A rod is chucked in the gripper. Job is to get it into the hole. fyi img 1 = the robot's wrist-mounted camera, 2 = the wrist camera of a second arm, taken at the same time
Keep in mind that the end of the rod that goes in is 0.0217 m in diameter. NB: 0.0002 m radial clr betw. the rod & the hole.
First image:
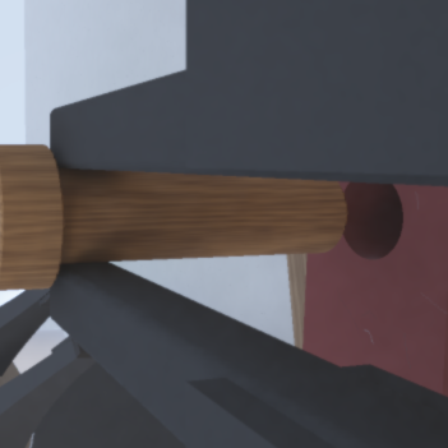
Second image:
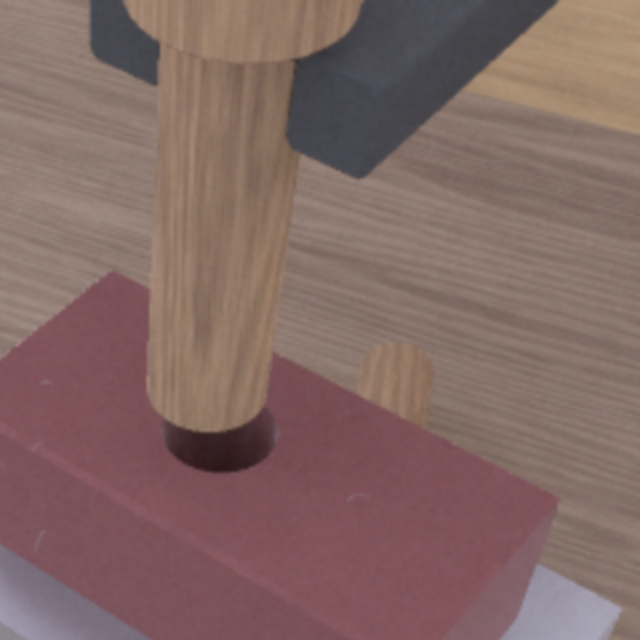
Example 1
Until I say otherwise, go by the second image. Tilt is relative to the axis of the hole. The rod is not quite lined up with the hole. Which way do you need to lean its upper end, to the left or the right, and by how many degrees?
To the left, 2°
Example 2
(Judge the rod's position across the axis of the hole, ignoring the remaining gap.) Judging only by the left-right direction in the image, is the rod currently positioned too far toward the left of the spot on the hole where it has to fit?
Yes
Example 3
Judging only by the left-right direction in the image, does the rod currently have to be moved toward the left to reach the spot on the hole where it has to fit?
No
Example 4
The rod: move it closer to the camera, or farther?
Farther
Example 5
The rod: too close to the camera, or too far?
Too close
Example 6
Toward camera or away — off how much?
2.5 mm toward the camera.
